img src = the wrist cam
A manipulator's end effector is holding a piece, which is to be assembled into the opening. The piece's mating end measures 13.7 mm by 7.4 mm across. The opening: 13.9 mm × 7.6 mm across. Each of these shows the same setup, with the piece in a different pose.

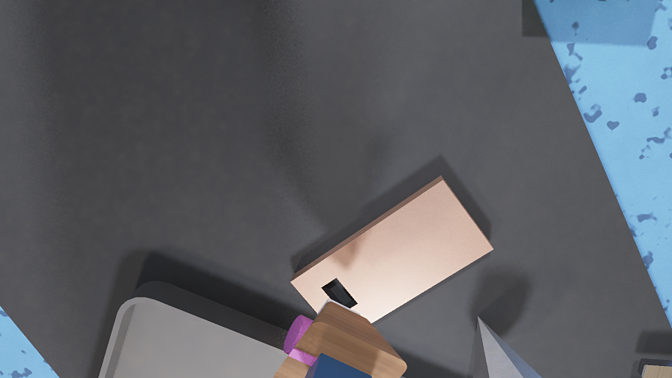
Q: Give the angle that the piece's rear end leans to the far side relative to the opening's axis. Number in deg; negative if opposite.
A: 5

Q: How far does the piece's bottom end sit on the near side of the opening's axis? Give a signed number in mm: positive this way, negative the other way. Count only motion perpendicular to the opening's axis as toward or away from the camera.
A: 2

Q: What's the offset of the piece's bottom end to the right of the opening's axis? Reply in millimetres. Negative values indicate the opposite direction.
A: 1

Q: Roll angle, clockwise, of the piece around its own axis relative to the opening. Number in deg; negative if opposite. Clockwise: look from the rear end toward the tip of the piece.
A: -21

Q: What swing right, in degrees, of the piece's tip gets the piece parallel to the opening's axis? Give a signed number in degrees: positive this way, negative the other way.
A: 6
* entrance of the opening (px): (339, 295)
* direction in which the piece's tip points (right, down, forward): [0.00, -0.41, 0.91]

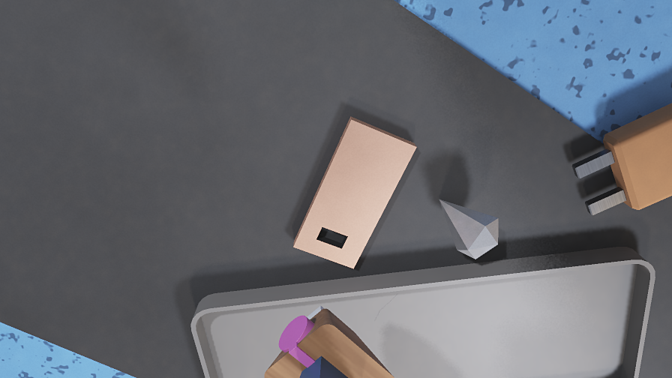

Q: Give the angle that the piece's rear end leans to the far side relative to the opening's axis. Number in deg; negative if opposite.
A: -2

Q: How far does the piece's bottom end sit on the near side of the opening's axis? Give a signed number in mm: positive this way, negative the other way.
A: 2

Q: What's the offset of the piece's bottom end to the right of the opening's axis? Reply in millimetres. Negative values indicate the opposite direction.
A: -4

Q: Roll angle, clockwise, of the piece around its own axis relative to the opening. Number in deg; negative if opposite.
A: 24

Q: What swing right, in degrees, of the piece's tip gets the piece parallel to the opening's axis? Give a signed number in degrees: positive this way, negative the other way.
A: 3
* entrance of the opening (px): (332, 238)
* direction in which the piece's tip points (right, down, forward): [-0.08, -0.36, 0.93]
